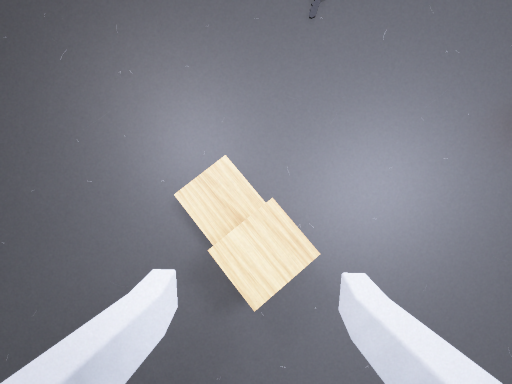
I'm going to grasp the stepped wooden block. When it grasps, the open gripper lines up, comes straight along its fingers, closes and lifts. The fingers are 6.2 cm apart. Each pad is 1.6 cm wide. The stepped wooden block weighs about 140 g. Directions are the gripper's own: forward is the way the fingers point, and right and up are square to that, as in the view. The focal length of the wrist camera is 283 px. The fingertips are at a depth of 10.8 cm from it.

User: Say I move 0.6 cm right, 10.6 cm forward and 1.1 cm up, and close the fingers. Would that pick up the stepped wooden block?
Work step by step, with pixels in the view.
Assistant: Open fingertips: [226, 195] and [310, 197]
Their height above the table: 5.1 cm
Way in: clear.
The fingers overlap it by 1.7 cm from their tips.
They meet a corner or a slope.
That's too steep for friction to hold.
Answer: No.
